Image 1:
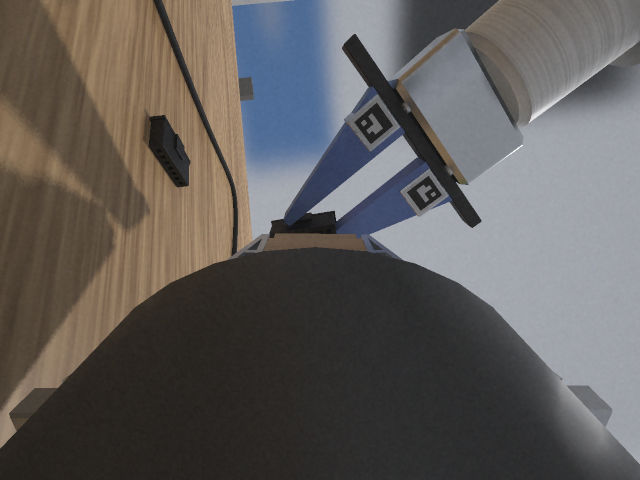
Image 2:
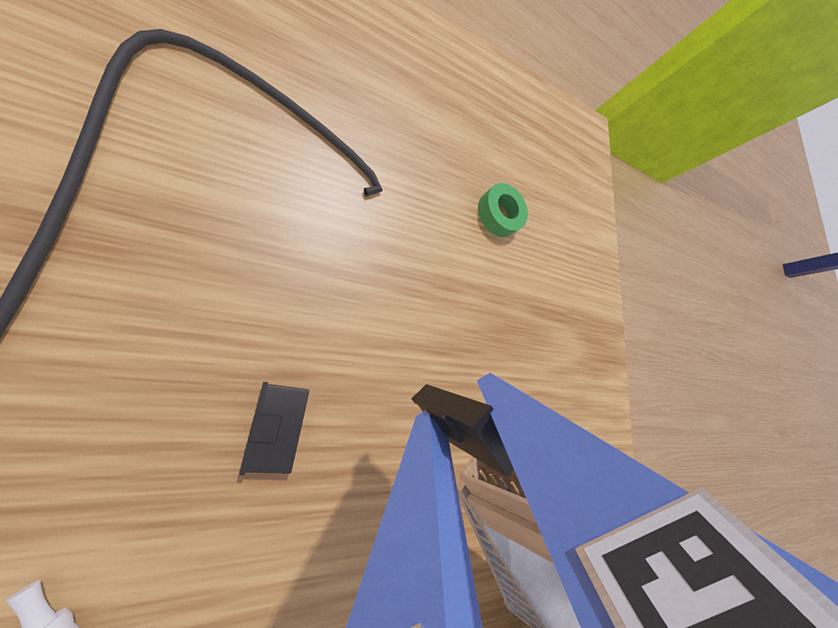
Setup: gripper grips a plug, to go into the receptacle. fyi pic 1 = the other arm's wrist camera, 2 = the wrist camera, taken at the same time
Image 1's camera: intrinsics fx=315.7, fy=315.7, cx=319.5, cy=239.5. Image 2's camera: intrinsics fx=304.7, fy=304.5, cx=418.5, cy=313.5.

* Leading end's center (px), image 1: (302, 235)
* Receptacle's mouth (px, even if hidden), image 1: (315, 244)
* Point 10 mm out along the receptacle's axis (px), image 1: (315, 236)
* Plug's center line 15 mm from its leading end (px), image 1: (303, 224)
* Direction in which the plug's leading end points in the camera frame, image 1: [0.01, 0.41, -0.91]
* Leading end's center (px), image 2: (476, 446)
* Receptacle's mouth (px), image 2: (509, 478)
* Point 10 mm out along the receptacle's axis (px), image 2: (493, 453)
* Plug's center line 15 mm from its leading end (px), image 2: (450, 409)
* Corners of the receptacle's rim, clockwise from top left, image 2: (476, 455), (568, 486), (557, 511), (463, 473)
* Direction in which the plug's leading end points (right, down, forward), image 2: [0.55, 0.81, 0.23]
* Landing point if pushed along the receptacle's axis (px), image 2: (493, 473)
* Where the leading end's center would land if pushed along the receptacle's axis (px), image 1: (302, 243)
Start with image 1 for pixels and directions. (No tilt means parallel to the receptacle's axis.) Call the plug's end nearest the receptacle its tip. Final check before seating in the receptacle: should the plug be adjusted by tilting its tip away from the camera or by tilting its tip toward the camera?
It should be adjusted by tilting its tip 3° toward the camera.
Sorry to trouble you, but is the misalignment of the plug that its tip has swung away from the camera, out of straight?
Yes
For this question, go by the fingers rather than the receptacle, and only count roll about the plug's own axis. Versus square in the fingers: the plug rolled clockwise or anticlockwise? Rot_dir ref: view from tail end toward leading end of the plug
Anticlockwise
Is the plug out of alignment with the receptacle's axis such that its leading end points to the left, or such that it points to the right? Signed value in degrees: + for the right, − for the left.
0
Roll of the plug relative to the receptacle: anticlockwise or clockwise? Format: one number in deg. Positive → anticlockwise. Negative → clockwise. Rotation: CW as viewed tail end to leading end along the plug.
-10
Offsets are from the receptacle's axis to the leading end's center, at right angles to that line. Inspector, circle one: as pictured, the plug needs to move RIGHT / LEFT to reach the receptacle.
Right
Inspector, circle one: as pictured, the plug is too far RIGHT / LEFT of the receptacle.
Left
